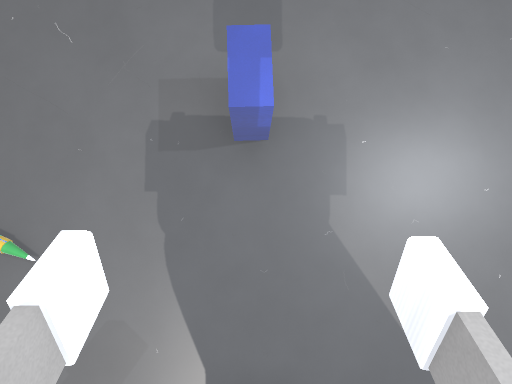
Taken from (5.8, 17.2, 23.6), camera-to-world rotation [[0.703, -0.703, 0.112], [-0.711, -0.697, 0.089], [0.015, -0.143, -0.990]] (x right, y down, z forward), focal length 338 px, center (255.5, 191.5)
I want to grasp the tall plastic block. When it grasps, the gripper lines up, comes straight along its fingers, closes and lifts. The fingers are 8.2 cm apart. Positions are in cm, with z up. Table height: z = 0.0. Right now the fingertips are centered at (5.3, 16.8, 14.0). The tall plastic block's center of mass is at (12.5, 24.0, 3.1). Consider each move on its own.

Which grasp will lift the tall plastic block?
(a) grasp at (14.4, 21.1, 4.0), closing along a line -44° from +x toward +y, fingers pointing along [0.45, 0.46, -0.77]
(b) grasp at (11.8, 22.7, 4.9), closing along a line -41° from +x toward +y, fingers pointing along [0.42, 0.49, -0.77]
(b)
